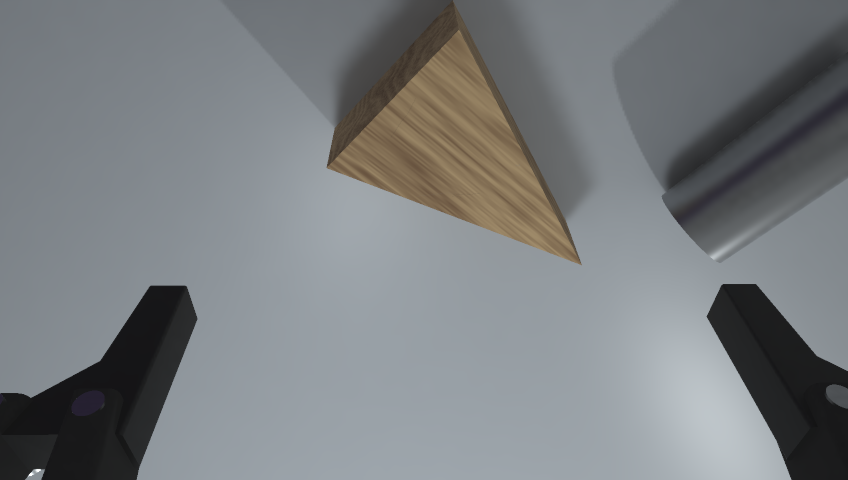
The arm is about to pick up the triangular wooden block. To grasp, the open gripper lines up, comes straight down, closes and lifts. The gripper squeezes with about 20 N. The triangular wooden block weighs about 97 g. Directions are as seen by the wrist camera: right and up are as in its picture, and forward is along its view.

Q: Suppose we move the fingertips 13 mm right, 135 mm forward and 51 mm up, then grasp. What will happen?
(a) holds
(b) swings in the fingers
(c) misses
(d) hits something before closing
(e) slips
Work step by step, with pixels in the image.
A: Open fingertips: (347, 152) and (586, 153)
Their height above the table: 19 mm
Way in: a finger hits the triangular wooden block at (345, 174).
Answer: d
